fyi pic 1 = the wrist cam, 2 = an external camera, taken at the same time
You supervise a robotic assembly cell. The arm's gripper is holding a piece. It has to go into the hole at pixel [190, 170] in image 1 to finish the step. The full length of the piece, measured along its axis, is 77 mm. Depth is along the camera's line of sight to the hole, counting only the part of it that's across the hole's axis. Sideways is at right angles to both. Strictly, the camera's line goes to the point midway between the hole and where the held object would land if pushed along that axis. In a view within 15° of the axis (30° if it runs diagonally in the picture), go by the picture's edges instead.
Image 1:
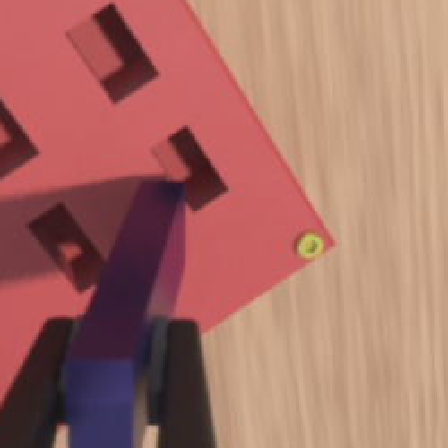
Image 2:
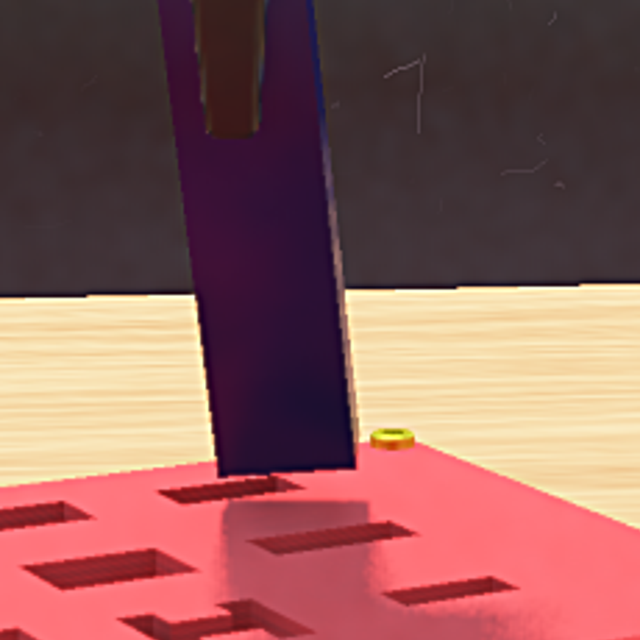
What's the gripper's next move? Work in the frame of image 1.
Tilt the piece's back end 15° right and 12° away from the camera, pivoting on its tip. Twist it 31° counterclockwise, as seen from its back end. Move the piece 10.4 mm right and 4.3 mm towards the camera. Then slide it straight in.
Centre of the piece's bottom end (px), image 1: x=163, y=221
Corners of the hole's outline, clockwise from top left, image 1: x=149, y=149, x=186, y=124, x=229, y=190, x=193, y=214
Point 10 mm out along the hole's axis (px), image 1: x=201, y=187
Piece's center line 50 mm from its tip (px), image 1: x=128, y=330
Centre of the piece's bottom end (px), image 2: x=289, y=455
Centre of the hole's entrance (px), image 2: x=230, y=490
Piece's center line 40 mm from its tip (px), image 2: x=258, y=188
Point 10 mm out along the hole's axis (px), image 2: x=229, y=417
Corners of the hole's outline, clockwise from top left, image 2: x=152, y=491, x=276, y=475, x=307, y=488, x=182, y=505
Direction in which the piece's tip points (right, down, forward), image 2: [0.08, 0.92, 0.39]
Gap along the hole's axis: 6.4 mm
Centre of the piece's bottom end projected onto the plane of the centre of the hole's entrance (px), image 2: x=289, y=502
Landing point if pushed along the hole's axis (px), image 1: x=157, y=209
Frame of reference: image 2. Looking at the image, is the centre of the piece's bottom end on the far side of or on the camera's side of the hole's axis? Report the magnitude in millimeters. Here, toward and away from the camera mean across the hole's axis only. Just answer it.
Camera's side, 8.0 mm
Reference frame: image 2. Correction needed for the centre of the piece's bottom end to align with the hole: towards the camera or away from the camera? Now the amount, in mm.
Away, 8.0 mm
